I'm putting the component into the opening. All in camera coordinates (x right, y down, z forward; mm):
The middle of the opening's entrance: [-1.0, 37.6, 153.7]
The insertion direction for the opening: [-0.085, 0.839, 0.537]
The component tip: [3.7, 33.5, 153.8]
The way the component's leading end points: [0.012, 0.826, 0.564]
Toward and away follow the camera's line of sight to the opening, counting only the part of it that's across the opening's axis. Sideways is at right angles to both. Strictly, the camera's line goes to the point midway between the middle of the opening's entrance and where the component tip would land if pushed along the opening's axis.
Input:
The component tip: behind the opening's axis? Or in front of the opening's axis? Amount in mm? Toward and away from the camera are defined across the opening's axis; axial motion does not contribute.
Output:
3 mm behind

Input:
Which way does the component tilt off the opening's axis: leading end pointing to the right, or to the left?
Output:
Right

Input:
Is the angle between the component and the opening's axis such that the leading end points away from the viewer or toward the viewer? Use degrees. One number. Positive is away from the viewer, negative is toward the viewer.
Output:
2

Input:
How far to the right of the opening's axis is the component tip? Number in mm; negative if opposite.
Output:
4
